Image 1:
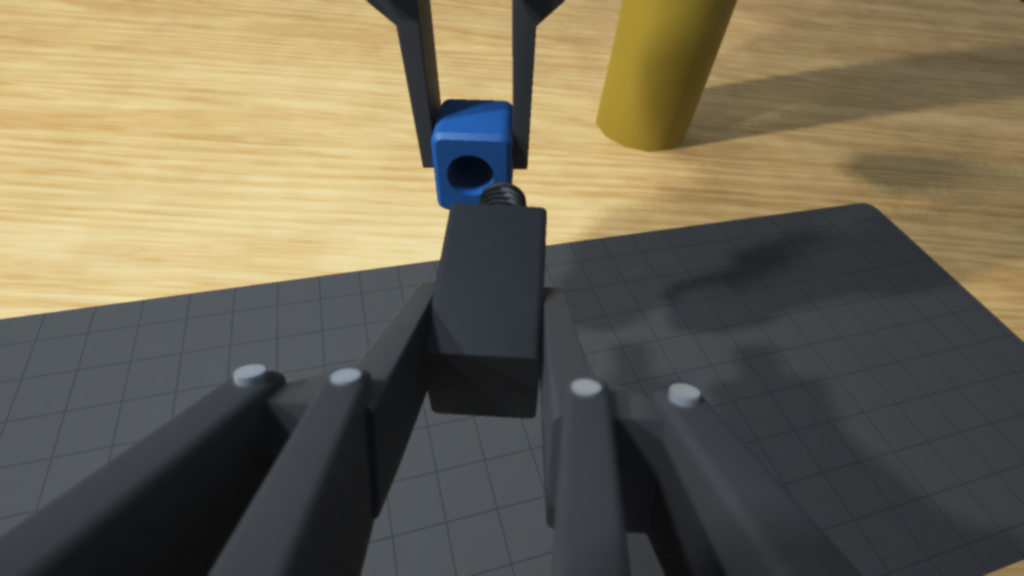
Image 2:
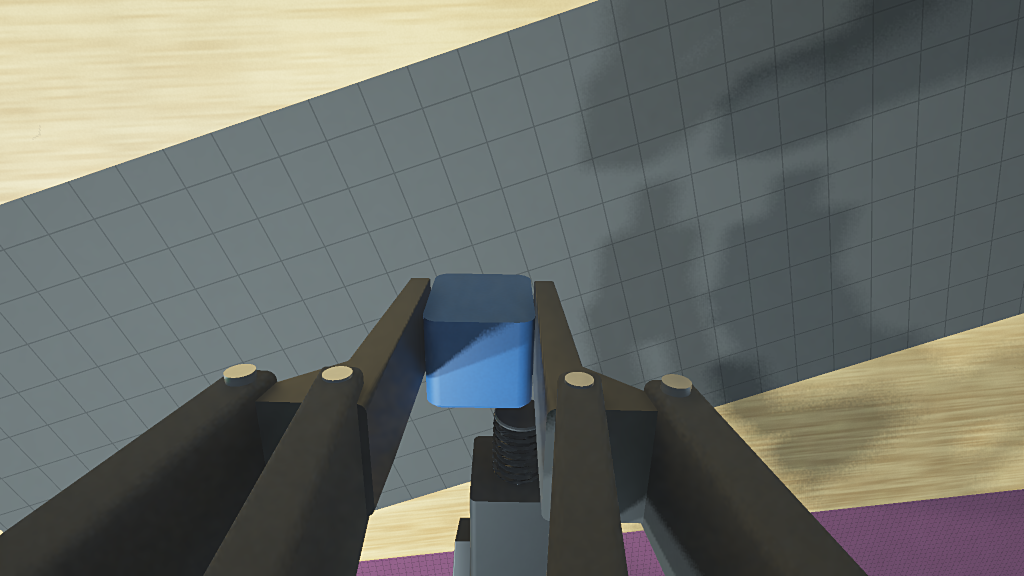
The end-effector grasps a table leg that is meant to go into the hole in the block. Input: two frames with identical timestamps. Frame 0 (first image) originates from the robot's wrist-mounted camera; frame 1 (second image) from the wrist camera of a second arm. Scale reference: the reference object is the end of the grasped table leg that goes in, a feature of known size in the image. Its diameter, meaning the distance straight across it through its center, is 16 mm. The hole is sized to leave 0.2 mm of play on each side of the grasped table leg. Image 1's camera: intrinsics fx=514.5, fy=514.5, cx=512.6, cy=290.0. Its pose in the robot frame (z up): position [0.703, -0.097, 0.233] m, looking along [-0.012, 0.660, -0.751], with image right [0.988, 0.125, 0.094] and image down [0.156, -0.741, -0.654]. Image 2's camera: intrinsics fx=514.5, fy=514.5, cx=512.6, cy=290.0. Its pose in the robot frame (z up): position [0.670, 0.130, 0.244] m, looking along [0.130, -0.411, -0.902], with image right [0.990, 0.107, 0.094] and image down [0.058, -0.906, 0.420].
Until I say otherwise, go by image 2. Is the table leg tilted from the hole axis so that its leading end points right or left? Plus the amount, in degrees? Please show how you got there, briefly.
Leading end at [520, 412]
50 mm back along its center line: [513, 537]
If it were straight, that would be at [516, 539]
The difference has a component of 2.1 px left
At about 3.05 px/mm, that's 2.1 / 3.05 = 0.7 mm
Its rear end leans asin(0.7 / 50) = 1° that way, so its leading end points right
Final answer: Right, 1 degree

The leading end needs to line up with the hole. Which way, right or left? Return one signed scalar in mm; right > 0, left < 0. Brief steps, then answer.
Leading end at [520, 412], hole at [478, 378]
Gap along the axis ≈ 11.8 mm
Pushed straight in, it lands at [521, 377]
Its miss has a component of 43.1 px right
Scale that way ≈ 3.57 px/mm
Offset = 43.1 / 3.57 = 12.1 mm
Final answer: -12.1

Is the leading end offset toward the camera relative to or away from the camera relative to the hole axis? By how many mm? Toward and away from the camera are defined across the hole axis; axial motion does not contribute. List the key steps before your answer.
Image 2: leading end at [520, 412], hole at [478, 378]
Image 1: leading end at [503, 200], hole at [470, 176]
Let g be the gap along the axis, d the offset away from image 2's camera, and s the offset to the right in image 2
s ≈ 12.1 mm
In image 2 it looks 9.7 mm out along the axis: 0.85 g - 0.53 d + 0.03 s = 9.7
In image 1 it looks 5.7 mm out along the axis: 0.57 g + 0.81 d - 0.16 s = 5.7
Solving: g = 11.7 mm, d = 1.2 mm
Final answer: Away, 1.2 mm
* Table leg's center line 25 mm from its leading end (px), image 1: [497, 252]
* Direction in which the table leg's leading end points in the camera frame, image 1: [0.06, -0.73, 0.68]
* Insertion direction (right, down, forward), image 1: [0.04, -0.72, 0.69]
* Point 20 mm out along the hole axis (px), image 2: [478, 436]
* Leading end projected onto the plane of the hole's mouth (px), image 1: [505, 180]
